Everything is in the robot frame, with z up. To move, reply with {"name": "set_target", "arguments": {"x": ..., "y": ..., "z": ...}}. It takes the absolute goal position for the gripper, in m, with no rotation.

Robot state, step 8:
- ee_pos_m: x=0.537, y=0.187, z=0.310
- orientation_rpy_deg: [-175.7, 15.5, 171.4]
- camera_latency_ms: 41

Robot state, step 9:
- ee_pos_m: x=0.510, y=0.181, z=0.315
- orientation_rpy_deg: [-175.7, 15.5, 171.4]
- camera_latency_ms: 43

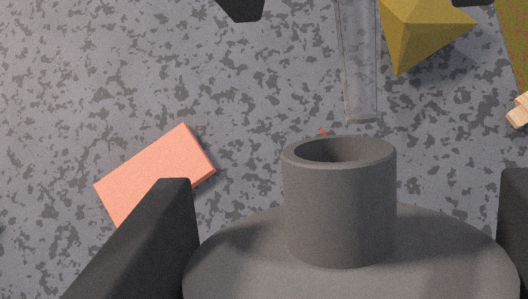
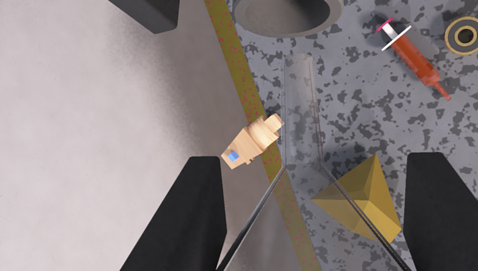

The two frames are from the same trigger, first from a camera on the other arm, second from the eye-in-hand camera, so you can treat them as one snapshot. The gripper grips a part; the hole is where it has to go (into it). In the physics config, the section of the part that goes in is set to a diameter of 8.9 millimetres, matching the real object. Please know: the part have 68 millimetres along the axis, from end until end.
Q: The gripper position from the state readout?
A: x=0.510, y=0.181, z=0.315
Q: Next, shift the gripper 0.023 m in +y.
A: {"name": "set_target", "arguments": {"x": 0.510, "y": 0.204, "z": 0.315}}
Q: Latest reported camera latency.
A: 43 ms
